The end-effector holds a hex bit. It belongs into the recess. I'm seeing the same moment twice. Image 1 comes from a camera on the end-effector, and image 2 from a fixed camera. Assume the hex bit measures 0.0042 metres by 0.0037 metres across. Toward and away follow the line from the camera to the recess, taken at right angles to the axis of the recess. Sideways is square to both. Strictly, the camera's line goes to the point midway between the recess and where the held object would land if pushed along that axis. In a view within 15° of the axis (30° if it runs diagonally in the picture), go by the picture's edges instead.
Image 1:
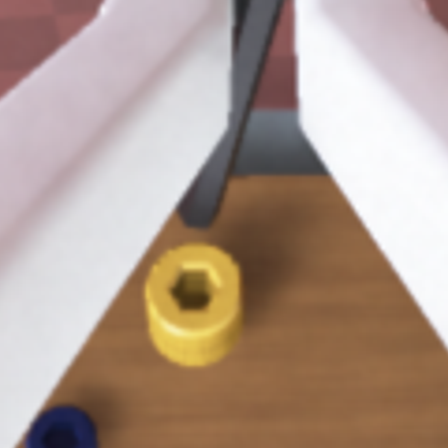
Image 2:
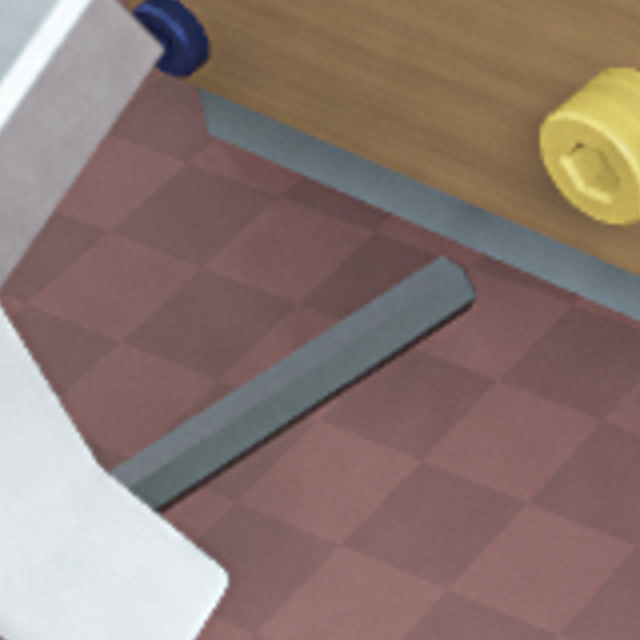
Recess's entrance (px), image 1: (194, 286)
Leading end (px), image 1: (196, 211)
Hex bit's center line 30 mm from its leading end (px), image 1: (255, 11)
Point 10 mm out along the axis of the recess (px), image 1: (192, 232)
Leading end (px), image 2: (459, 280)
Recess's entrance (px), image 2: (590, 171)
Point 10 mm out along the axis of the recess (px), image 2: (498, 253)
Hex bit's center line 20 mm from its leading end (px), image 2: (215, 440)
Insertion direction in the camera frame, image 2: [0.53, -0.52, 0.67]
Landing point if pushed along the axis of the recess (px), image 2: (584, 169)
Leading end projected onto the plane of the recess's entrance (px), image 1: (200, 285)
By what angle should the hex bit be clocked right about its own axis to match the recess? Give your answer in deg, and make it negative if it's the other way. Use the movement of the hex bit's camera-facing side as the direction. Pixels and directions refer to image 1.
1
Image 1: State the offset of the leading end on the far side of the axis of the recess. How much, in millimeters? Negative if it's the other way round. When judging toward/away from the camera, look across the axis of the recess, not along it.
0.0
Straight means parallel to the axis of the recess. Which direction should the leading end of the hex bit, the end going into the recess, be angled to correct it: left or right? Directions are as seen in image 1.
right
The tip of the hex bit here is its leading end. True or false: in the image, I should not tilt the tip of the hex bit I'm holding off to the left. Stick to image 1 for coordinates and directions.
True
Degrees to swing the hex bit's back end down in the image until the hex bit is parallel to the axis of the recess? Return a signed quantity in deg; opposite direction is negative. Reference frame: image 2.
8
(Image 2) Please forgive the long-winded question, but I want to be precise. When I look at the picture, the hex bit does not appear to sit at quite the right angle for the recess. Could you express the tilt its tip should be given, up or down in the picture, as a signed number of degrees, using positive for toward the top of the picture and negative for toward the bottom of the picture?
+8°
